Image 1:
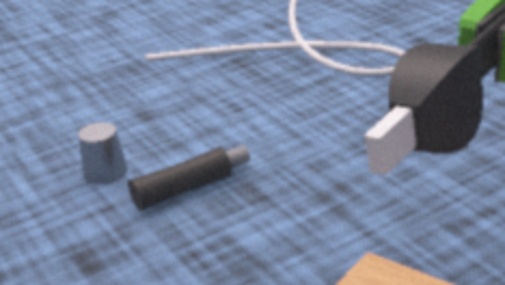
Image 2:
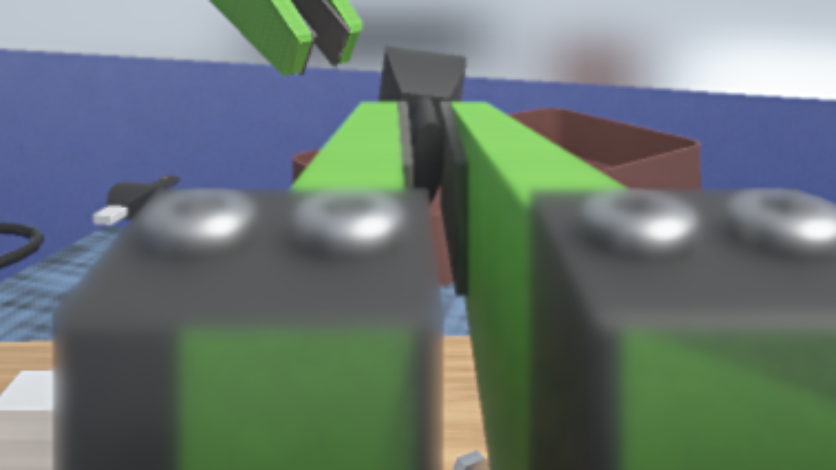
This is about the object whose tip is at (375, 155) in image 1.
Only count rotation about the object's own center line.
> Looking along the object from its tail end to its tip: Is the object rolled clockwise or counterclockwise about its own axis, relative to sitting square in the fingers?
clockwise
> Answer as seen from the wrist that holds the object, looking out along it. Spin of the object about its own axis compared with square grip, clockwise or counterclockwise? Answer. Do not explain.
clockwise
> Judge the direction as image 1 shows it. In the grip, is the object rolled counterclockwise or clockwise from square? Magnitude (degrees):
8° counterclockwise
